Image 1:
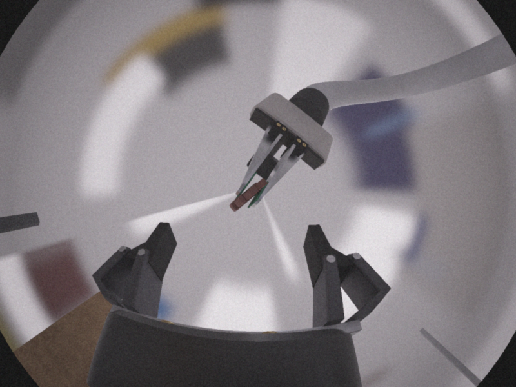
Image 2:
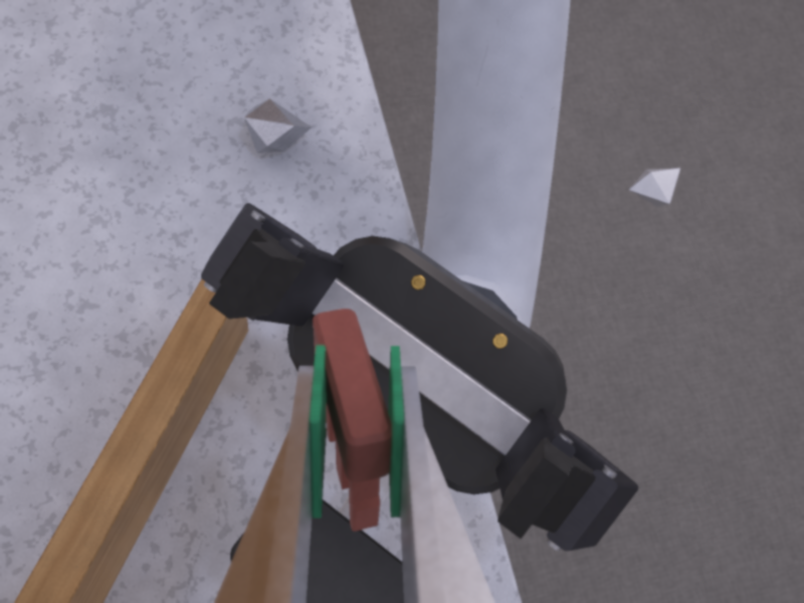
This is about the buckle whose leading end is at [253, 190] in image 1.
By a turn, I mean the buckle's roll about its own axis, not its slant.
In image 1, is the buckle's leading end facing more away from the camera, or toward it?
Toward
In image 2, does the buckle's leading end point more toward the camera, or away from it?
Away
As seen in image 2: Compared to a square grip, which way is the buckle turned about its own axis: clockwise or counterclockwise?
Counterclockwise
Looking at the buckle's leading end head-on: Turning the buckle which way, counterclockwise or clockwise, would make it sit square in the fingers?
Counterclockwise
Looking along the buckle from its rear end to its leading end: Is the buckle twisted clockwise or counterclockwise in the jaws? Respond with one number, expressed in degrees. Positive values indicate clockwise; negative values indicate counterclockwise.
-14.0
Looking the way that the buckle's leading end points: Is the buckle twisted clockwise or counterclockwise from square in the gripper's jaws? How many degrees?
14.0 degrees counterclockwise
